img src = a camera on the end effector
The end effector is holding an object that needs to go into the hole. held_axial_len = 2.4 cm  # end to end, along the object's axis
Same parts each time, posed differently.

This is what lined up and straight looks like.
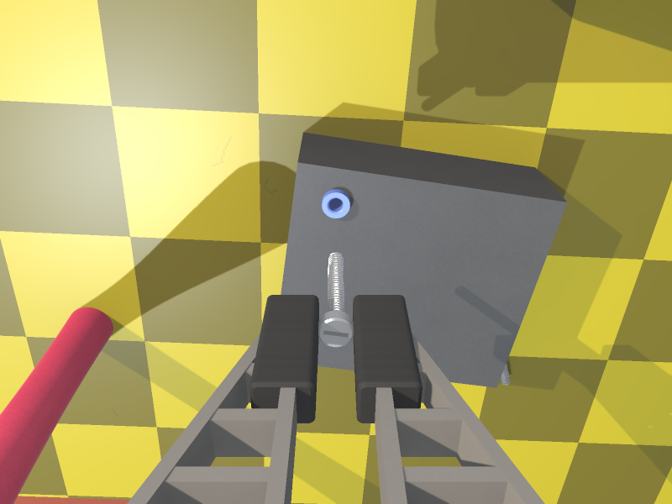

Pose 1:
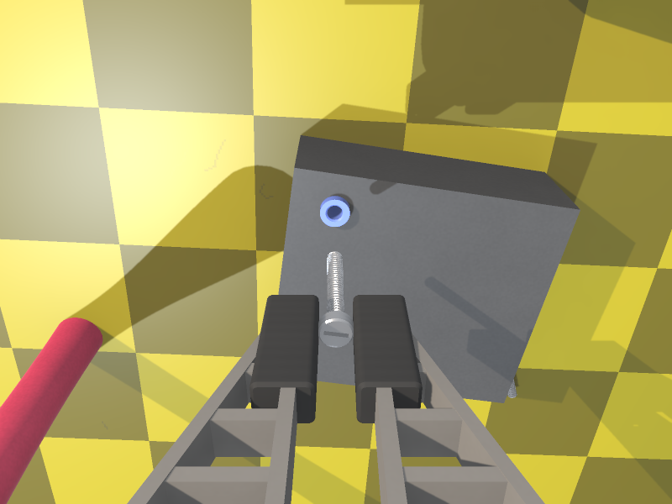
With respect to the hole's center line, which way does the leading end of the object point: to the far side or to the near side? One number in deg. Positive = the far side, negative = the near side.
-1
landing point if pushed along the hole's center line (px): (335, 218)

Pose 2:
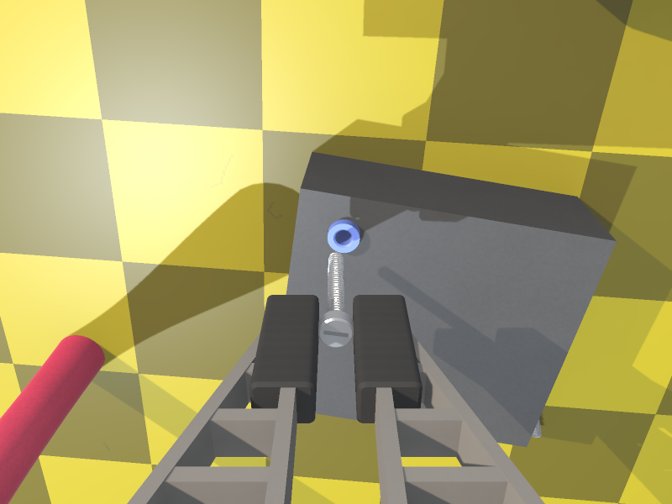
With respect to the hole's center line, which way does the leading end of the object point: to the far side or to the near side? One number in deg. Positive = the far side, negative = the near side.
-1
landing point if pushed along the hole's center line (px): (337, 243)
